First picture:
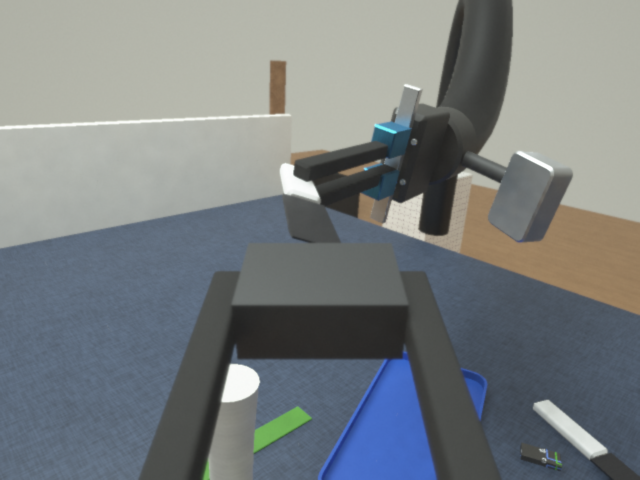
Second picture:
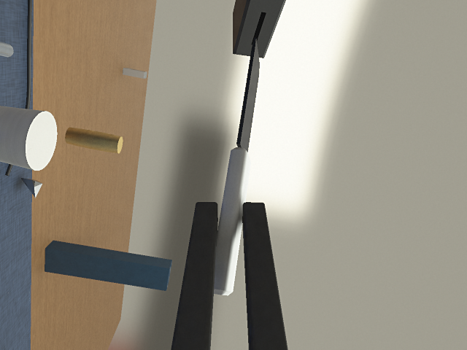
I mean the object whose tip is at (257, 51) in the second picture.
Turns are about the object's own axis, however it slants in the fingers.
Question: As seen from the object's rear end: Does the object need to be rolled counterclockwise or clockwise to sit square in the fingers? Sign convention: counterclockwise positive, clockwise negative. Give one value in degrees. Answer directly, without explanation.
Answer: -10
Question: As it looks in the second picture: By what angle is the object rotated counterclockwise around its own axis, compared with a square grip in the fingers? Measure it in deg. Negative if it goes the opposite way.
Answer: 10
